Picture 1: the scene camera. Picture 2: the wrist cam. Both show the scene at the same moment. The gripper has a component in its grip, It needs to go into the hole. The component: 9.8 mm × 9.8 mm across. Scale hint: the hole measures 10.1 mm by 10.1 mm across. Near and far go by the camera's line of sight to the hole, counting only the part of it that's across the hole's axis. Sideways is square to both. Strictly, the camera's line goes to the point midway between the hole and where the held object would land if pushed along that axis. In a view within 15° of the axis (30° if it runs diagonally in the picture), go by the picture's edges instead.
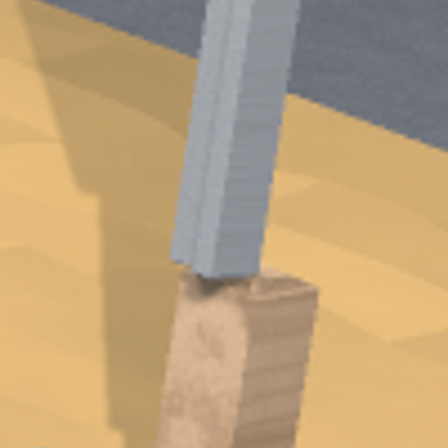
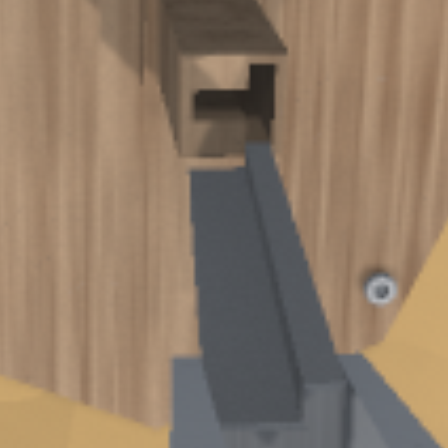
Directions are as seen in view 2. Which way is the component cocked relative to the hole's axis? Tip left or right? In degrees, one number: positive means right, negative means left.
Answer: 2

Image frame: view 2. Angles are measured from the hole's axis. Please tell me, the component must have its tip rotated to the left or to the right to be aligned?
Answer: To the left.

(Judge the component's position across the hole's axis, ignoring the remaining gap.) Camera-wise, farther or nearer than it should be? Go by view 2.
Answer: Farther

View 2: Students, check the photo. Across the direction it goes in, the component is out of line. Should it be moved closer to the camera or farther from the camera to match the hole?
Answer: Closer

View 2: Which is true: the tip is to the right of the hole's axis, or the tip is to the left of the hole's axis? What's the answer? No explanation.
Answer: Left

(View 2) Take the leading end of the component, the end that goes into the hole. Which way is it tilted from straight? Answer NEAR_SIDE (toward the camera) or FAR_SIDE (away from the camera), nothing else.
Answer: FAR_SIDE

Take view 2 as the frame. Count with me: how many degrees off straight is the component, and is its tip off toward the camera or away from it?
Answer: 6 degrees, away from the camera.
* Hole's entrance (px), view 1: (251, 277)
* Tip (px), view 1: (205, 269)
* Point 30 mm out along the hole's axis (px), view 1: (285, 62)
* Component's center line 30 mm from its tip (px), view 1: (239, 47)
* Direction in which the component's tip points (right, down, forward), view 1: [-0.13, 0.98, 0.14]
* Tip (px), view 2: (229, 181)
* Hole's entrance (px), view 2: (233, 106)
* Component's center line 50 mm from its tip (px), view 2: (254, 325)
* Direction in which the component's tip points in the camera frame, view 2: [0.05, -0.33, 0.94]
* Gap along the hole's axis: 2.0 mm
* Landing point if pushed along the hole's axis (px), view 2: (227, 176)
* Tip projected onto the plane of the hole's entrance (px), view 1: (203, 283)
